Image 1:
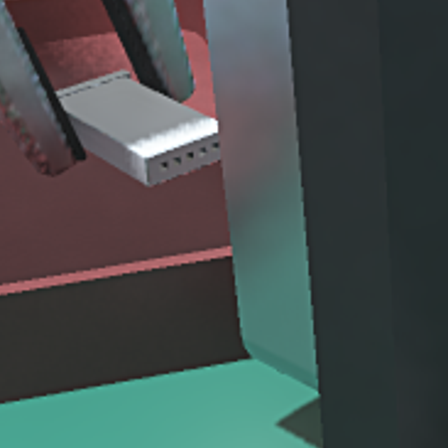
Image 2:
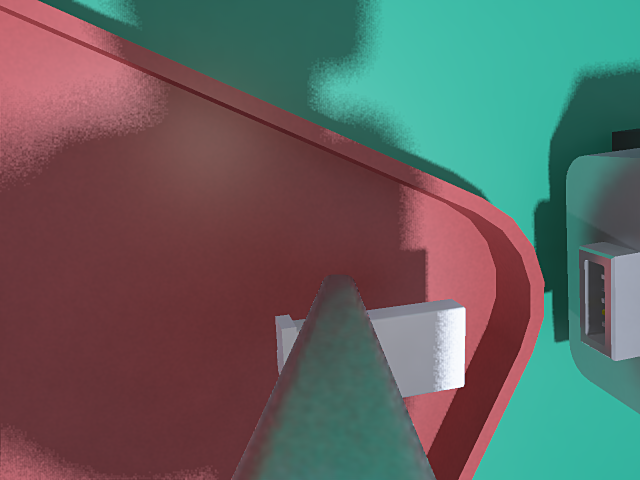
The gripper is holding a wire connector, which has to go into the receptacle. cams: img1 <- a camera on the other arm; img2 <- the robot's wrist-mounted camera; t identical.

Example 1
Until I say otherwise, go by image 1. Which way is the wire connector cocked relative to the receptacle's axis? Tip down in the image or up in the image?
down
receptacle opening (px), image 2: [594, 302]
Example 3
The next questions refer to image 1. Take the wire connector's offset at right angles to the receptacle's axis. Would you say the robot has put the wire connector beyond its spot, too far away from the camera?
No
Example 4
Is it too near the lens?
Yes
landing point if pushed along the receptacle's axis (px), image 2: [595, 316]
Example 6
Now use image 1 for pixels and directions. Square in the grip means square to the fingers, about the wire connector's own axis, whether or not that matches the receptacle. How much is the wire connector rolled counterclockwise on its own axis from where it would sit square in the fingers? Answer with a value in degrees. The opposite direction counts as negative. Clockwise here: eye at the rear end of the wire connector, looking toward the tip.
11.1
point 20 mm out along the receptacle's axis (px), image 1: [220, 157]
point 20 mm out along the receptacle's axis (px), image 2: [477, 324]
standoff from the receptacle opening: 23.3 mm
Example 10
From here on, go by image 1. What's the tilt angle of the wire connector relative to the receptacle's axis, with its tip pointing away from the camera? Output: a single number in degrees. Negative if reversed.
-0.8
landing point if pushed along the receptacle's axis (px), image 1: [315, 198]
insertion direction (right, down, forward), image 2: [0.98, -0.15, 0.15]
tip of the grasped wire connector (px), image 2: [458, 342]
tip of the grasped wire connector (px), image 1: [190, 156]
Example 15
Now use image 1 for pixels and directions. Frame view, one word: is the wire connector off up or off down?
down
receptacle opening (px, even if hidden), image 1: [330, 193]
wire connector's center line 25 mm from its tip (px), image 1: [92, 104]
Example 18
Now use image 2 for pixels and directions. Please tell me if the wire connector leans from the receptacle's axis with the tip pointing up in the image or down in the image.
down
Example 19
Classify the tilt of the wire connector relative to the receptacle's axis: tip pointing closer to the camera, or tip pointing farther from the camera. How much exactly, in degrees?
farther, 6.0°
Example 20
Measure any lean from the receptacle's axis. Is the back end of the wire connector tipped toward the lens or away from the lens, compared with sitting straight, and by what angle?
Toward the lens, 6.0°
